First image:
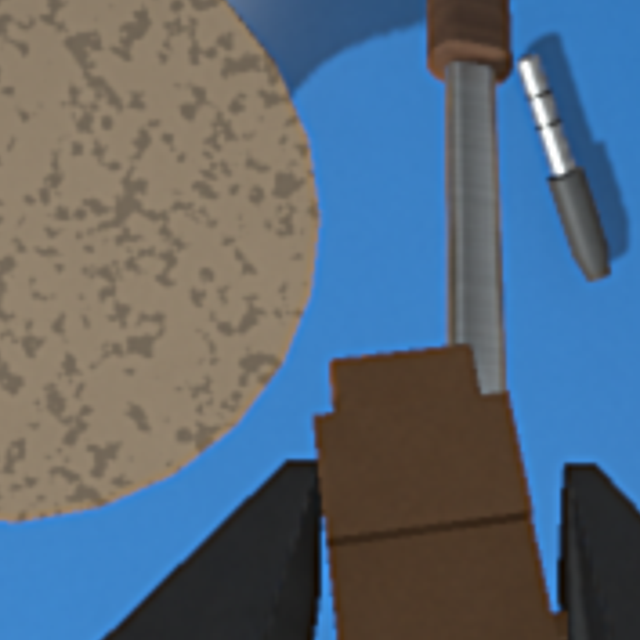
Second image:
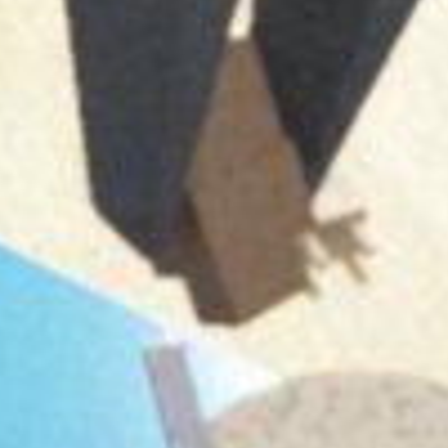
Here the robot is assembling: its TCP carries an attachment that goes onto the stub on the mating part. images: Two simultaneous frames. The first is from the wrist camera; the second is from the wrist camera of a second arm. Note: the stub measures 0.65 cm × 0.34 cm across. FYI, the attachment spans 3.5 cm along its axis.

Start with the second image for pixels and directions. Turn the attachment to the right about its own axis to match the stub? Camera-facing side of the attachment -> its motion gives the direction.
No
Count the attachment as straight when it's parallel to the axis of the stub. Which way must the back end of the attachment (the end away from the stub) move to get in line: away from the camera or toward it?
Away from the camera
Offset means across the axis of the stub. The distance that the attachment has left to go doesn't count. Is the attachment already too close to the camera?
Yes
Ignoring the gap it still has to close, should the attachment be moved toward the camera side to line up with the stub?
No
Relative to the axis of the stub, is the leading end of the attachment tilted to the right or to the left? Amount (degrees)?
Right, 5°
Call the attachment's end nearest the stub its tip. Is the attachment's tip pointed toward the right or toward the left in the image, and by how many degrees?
Toward the right, 5°
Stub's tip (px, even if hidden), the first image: (478, 430)
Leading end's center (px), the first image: (401, 381)
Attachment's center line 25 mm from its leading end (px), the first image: (438, 615)
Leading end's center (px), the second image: (253, 307)
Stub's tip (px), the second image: (160, 339)
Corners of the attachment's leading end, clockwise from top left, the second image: (194, 326), (266, 285), (314, 287), (240, 330)
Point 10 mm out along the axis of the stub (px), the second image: (143, 272)
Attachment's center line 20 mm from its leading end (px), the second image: (207, 172)
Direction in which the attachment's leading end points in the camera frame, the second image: [0.36, 0.88, 0.31]
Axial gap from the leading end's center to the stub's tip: 2.3 mm
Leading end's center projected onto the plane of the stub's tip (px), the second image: (257, 322)
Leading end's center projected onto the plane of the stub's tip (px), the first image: (401, 361)
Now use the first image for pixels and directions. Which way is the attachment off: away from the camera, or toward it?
toward
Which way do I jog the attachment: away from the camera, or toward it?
away
